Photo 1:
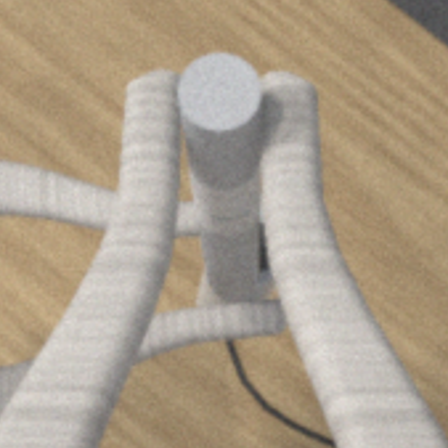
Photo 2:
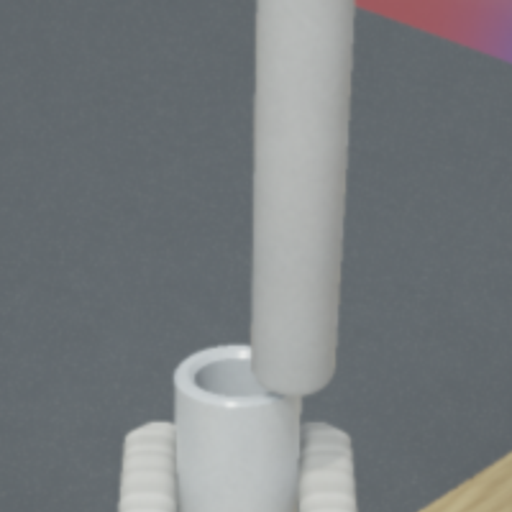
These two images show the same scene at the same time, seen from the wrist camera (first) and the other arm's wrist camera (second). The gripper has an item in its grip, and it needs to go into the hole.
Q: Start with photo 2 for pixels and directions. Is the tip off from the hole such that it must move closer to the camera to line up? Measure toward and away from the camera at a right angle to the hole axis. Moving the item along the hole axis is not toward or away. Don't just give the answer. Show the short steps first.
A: Photo 2: tip at [292, 374], hole at [237, 372]
Photo 1: tip at [233, 276], hole at [251, 245]
Let g be the gap along the axis, d the offset away from photo 2's camera, and s the offset to the right in photo 2
s ≈ 6.1 mm
In photo 2 it looks -0.2 mm out along the axis: 0.88 g + 0.47 d - 0.01 s = -0.2
In photo 1 it looks -1.1 mm across the axis (right is positive): 0.93 d + 0.37 s = -1.1
Solving: g = 1.8 mm, d = -3.6 mm
=> no
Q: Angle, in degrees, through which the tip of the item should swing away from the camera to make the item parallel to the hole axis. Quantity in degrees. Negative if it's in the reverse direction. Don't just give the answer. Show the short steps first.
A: Tip at [292, 374]
30 mm back along its center line: [302, 117]
If it were straight, that would be at [297, 107]
The difference has a component of 8.3 px closer to the camera
At about 2.72 px/mm, that's 8.3 / 2.72 = 3.1 mm
Its tail end leans asin(3.1 / 30) = 6° that way, so its tip points farther from the camera
=> -6
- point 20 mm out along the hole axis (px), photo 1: [263, 212]
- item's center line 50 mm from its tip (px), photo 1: [226, 192]
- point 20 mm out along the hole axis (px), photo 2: [237, 205]
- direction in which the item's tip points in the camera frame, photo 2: [-0.01, 0.84, 0.54]
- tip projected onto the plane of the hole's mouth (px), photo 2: [292, 388]
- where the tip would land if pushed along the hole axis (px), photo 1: [232, 279]
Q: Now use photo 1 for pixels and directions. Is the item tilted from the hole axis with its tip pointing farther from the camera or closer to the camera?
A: farther
